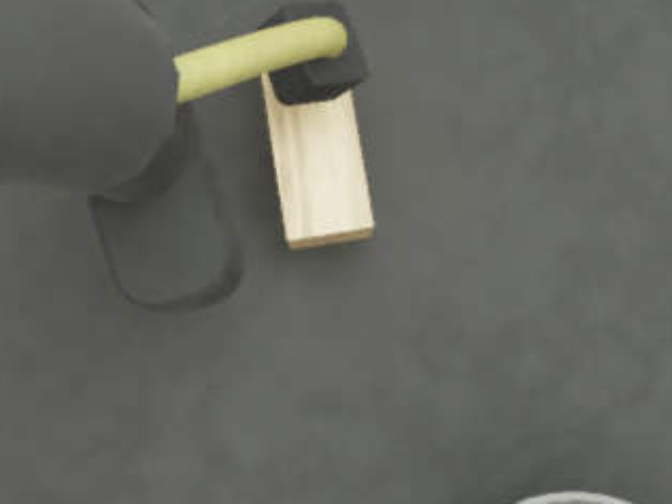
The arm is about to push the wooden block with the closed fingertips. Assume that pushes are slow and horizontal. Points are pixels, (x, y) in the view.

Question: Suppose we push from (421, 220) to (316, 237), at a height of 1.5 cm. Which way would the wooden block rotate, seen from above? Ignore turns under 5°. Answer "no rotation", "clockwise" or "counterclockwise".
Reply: clockwise
